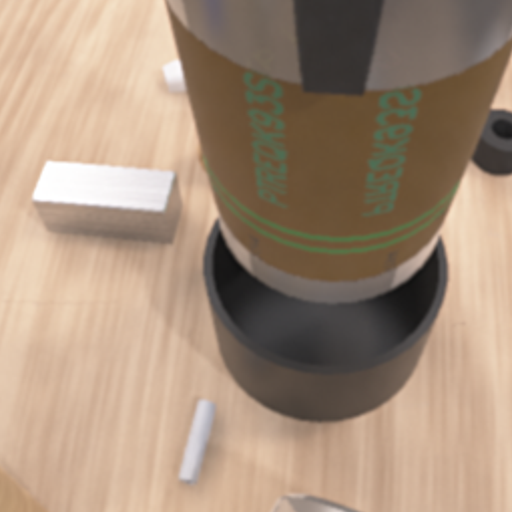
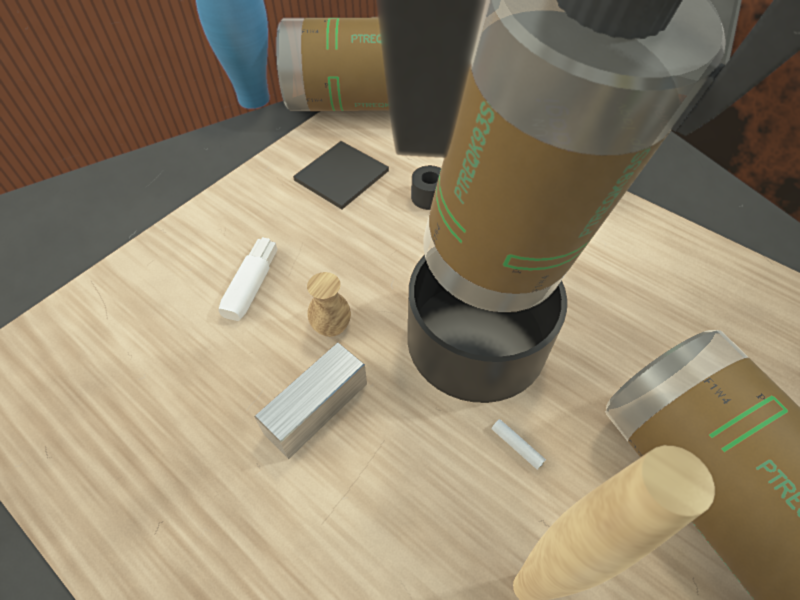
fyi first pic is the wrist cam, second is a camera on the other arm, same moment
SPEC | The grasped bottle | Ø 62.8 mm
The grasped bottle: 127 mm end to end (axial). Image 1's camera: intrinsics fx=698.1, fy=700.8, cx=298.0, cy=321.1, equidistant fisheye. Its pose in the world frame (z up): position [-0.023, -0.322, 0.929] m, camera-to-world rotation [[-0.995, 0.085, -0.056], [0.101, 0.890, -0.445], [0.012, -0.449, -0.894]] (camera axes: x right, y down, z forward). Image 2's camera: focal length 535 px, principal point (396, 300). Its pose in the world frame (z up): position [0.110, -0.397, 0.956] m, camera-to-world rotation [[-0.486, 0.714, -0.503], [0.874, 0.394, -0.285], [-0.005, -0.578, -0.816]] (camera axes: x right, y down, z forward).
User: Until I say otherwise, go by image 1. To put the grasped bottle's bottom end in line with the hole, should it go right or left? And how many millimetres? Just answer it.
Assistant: 0 mm
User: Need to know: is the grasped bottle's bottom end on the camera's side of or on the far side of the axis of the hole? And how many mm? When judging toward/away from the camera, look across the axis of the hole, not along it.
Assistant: 2 mm to the far side
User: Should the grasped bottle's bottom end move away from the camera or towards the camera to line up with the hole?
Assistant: Towards
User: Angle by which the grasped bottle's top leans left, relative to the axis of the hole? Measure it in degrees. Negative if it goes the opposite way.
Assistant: 0.4
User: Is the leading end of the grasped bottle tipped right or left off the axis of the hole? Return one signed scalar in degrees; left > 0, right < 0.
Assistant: -0.4
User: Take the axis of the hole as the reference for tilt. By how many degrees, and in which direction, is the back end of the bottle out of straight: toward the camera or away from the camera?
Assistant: 9.0°, toward the camera
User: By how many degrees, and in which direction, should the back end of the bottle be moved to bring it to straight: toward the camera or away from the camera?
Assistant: 9.0°, away from the camera
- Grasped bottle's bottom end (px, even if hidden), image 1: (331, 198)
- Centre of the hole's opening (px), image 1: (326, 259)
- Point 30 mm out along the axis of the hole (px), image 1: (331, 201)
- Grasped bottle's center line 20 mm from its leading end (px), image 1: (333, 160)
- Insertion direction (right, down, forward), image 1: [-0.01, 0.45, 0.89]
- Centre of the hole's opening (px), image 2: (487, 292)
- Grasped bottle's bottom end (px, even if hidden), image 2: (492, 251)
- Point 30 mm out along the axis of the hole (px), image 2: (496, 252)
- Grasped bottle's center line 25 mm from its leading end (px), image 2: (508, 216)
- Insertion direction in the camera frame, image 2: [0.00, 0.58, 0.82]
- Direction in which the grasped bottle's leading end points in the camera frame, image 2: [-0.11, 0.49, 0.87]
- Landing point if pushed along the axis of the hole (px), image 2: (483, 290)
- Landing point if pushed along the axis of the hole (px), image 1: (326, 254)
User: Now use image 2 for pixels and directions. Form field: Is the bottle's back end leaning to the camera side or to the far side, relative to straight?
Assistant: The back end leans 4.1° to the camera side.
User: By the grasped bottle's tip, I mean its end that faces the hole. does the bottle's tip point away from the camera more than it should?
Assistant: yes
